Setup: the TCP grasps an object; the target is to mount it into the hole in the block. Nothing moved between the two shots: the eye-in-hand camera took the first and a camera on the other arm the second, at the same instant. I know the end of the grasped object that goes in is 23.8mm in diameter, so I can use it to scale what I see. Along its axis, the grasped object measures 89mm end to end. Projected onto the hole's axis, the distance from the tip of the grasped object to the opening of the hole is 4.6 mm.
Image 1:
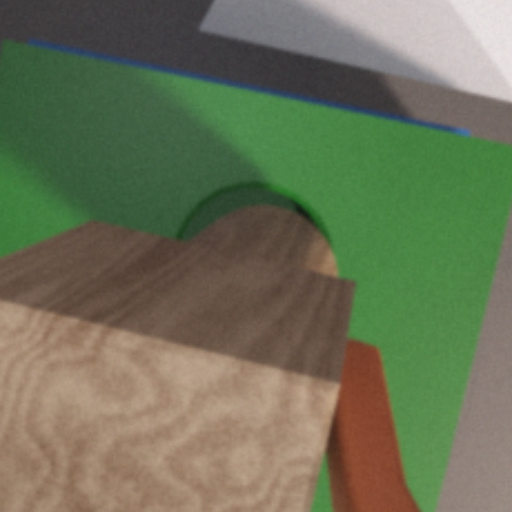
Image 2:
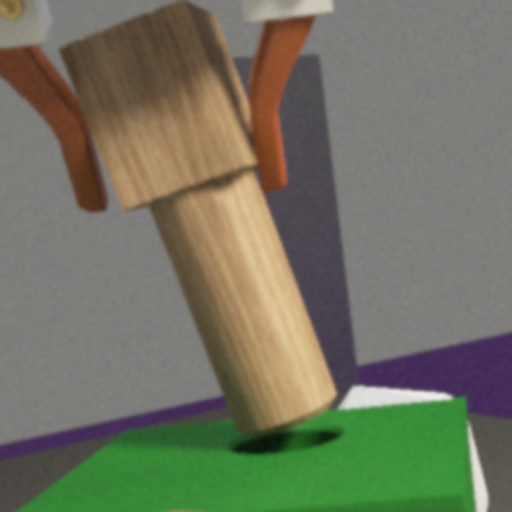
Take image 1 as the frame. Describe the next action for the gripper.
Tilt the object's rear end 13° to the right, pivoting on its leading end. Shift the object 1.5 mm to the left and 1.4 mm toward the top of the picture. Then push it straight in.
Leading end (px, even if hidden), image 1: (264, 276)
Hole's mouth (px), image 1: (253, 262)
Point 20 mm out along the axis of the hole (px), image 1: (264, 288)
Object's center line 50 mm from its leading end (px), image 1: (205, 363)
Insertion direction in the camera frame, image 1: [-0.07, -0.15, 0.99]
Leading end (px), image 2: (289, 419)
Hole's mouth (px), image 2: (285, 438)
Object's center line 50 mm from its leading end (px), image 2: (208, 207)
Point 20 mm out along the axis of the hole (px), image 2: (274, 352)
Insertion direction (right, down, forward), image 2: [0.11, 0.98, 0.19]
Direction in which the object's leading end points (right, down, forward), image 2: [0.33, 0.92, 0.20]
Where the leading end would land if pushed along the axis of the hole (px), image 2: (292, 439)
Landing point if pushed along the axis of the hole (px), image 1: (261, 271)
